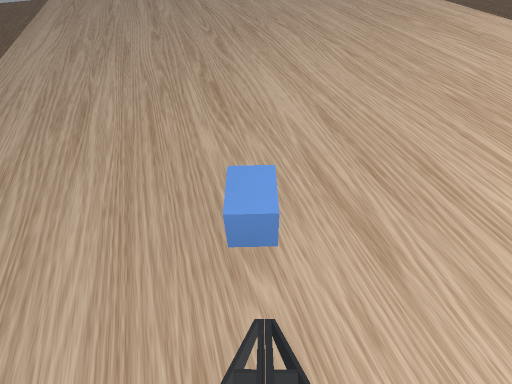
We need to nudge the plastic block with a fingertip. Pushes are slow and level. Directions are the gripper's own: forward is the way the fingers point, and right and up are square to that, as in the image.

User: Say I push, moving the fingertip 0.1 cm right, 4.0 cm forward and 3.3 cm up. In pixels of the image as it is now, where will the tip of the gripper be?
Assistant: (265, 223)

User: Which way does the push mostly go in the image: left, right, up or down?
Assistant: up

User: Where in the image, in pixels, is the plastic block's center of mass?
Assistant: (252, 205)

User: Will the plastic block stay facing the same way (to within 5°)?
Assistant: No.

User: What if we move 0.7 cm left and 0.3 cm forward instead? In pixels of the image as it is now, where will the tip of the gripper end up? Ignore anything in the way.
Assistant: (247, 322)

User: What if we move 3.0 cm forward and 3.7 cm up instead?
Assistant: (263, 219)
